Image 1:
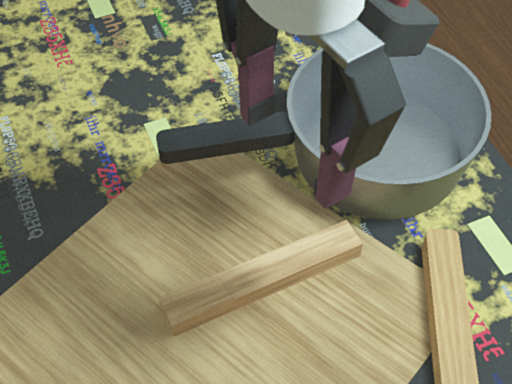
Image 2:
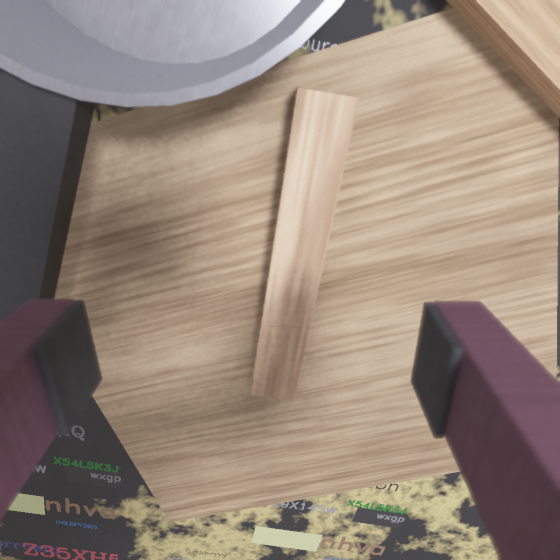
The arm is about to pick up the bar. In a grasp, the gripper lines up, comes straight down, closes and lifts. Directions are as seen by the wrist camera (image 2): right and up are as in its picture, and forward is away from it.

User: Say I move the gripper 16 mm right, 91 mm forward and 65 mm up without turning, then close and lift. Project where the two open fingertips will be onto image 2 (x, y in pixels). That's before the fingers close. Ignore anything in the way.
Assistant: (228, 156) and (384, 156)

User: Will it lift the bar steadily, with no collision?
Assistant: Yes.

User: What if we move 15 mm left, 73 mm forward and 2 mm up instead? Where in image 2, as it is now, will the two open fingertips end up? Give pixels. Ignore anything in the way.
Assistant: (140, 306) and (312, 307)

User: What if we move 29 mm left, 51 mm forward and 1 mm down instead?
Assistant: (76, 321) and (276, 322)
